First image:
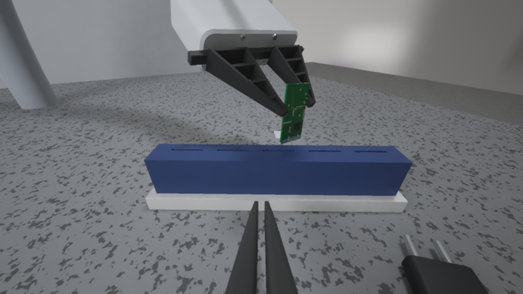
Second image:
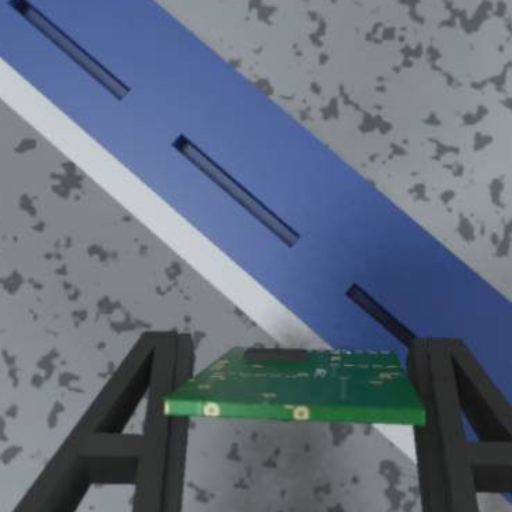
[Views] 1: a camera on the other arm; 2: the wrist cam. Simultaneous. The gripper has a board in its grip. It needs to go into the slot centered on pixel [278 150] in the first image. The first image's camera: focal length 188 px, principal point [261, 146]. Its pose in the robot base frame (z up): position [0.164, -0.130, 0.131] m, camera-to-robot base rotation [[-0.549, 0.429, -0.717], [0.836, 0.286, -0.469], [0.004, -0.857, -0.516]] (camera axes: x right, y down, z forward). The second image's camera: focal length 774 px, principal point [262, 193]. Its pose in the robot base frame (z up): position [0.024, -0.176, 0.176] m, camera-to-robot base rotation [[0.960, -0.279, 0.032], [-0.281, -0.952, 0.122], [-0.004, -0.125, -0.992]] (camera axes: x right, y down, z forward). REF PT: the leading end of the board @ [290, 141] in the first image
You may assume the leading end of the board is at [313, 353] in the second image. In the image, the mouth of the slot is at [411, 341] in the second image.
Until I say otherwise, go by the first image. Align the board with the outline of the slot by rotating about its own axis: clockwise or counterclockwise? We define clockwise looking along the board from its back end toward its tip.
clockwise
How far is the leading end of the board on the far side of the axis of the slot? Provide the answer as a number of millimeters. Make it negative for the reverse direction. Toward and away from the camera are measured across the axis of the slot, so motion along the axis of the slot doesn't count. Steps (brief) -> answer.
Tip at [290, 141], slot at [278, 150]
Gap along the axis ≈ 2.4 mm
Pushed straight in, it lands at [290, 143]
Its miss has a component of 7.8 px to the far side
Scale that way ≈ 0.59 px/mm
Offset = 7.8 / 0.59 = 13.2 mm
=> 13.2
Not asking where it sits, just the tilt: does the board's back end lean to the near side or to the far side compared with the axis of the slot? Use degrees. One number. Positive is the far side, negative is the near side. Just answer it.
6
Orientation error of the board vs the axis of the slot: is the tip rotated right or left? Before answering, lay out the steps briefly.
Tip at [290, 141]
30 mm back along its center line: [295, 107]
If it were straight, that would be at [293, 108]
The difference has a component of 1.6 px right
At about 1.25 px/mm, that's 1.6 / 1.25 = 1.3 mm
Its back end leans asin(1.3 / 30) = 2° that way, so its tip points left
=> left
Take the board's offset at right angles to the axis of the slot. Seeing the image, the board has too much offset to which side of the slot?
The right
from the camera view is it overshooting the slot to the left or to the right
to the right
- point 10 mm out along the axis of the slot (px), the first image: [279, 139]
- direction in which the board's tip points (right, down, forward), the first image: [-0.06, 0.90, 0.43]
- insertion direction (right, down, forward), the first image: [0.00, 0.86, 0.52]
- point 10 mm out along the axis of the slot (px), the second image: [423, 345]
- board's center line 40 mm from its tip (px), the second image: [297, 396]
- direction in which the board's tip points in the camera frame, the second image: [0.11, 0.09, 0.99]
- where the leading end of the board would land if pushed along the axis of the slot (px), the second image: [312, 352]
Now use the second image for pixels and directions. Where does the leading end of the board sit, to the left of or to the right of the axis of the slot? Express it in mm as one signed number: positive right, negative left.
-16.1
